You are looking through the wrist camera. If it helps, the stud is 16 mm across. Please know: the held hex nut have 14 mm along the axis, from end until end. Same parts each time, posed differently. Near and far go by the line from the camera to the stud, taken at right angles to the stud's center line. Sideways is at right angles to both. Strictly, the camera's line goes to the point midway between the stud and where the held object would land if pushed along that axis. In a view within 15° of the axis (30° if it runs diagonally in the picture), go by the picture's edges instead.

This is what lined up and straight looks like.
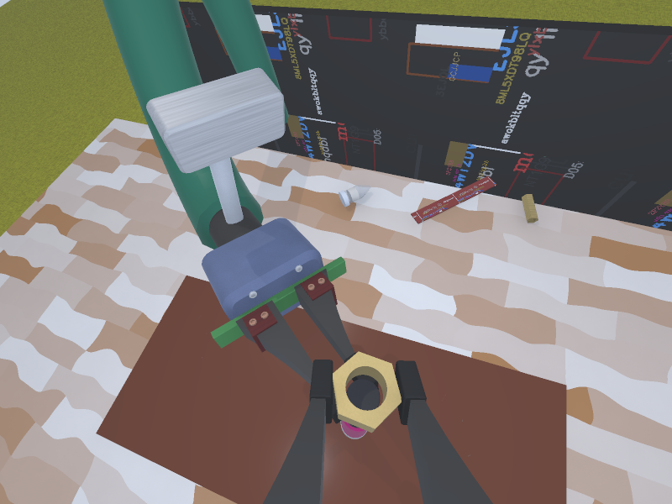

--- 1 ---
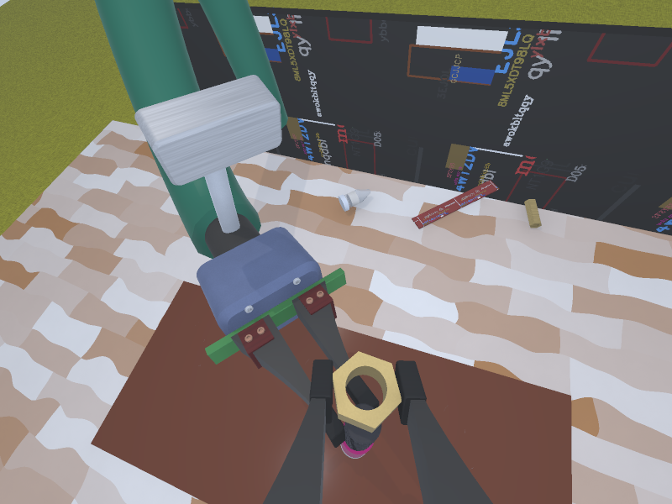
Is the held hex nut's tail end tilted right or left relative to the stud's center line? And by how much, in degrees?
0 deg
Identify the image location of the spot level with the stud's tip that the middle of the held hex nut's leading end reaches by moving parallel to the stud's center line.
[363, 396]
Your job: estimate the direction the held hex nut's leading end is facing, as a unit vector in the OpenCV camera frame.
[0.01, 0.60, 0.80]

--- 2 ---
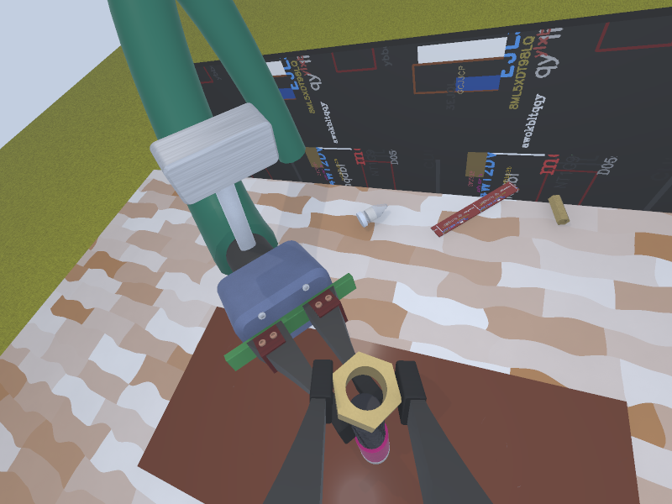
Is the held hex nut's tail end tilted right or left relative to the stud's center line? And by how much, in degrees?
8 deg right
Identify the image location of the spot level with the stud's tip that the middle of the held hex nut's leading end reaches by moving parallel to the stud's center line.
[364, 396]
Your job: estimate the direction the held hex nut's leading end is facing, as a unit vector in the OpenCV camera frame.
[0.00, 0.59, 0.81]

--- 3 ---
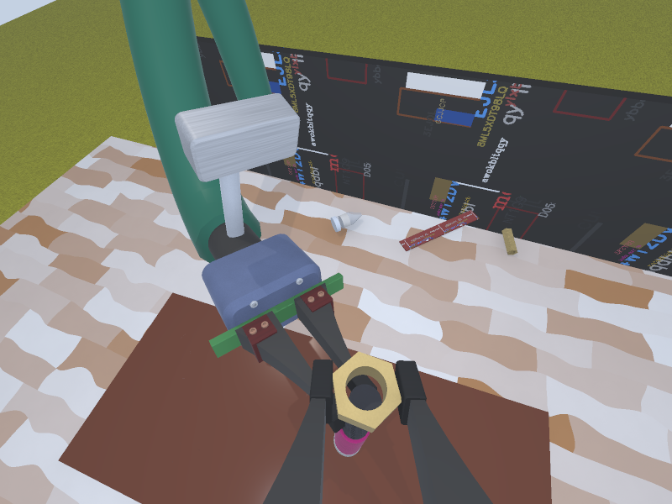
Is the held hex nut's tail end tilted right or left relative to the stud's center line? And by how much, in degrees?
1 deg left
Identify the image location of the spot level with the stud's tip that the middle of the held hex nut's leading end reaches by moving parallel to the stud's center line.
[361, 401]
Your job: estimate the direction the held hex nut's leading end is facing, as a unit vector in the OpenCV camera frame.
[0.00, 0.59, 0.81]

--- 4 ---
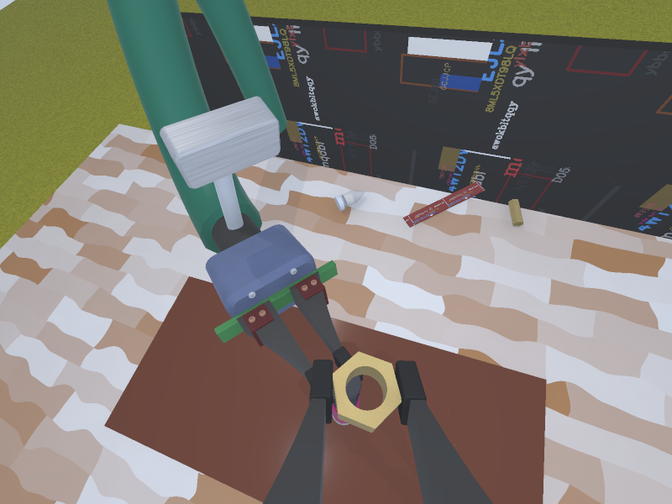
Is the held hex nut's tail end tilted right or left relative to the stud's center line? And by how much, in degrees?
0 deg
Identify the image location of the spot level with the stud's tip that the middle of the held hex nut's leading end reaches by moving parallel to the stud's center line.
[360, 404]
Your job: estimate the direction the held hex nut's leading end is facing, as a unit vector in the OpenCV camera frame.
[0.00, 0.59, 0.81]

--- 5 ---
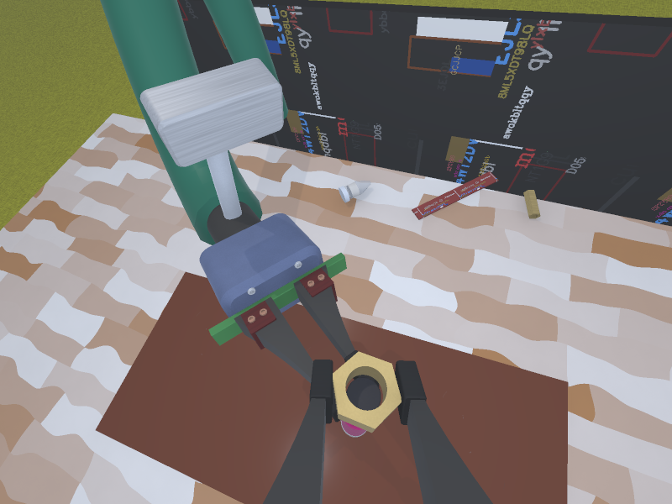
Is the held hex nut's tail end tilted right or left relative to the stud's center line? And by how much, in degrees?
0 deg
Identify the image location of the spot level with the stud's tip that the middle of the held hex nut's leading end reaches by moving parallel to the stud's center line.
[363, 394]
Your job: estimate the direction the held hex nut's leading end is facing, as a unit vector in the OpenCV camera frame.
[0.00, 0.59, 0.81]

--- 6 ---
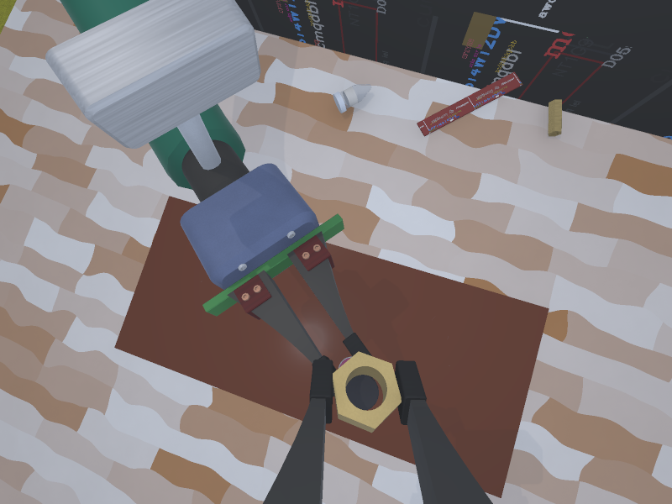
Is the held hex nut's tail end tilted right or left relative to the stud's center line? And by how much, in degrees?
1 deg left
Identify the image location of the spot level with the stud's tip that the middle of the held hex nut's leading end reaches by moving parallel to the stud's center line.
[362, 392]
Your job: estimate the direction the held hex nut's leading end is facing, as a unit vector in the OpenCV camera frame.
[0.00, 0.59, 0.81]

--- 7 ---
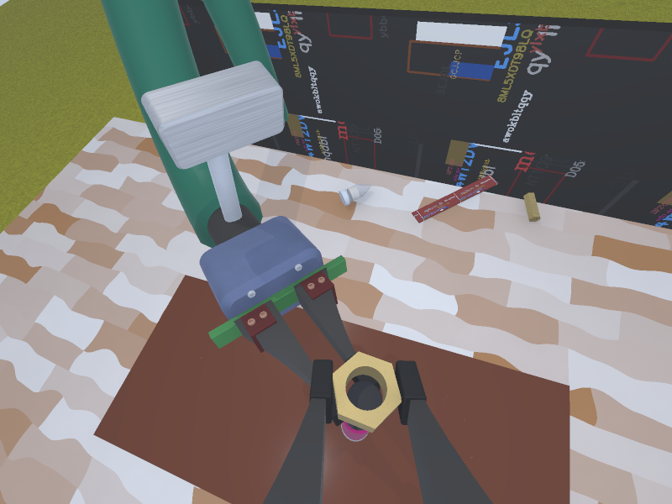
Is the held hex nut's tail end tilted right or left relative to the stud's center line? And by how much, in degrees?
0 deg
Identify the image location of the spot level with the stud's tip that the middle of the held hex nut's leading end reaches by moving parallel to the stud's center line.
[363, 394]
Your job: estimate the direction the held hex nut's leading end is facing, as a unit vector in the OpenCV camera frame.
[0.00, 0.59, 0.81]
